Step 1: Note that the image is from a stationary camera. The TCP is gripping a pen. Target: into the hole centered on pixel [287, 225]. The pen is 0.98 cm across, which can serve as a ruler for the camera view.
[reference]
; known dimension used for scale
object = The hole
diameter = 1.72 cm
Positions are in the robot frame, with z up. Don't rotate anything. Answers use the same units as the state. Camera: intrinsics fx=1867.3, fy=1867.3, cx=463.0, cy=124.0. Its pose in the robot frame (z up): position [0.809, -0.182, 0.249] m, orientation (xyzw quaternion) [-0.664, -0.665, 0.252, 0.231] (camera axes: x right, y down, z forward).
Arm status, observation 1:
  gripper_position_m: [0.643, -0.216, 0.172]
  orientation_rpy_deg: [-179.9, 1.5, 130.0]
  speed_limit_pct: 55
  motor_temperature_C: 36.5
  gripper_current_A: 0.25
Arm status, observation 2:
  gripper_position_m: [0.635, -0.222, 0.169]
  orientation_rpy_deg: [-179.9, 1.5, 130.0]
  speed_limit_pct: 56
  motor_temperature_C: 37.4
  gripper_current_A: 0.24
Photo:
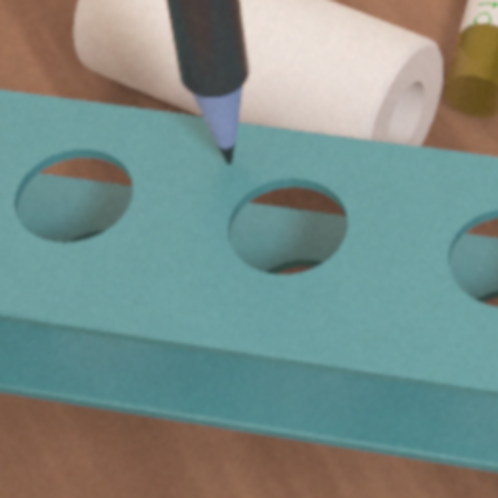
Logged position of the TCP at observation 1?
[0.643, -0.216, 0.172]
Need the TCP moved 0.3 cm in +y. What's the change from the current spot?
[0.000, 0.003, 0.000]
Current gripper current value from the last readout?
0.24 A
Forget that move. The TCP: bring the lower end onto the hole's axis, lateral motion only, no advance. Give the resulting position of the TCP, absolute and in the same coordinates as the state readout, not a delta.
[0.647, -0.213, 0.169]
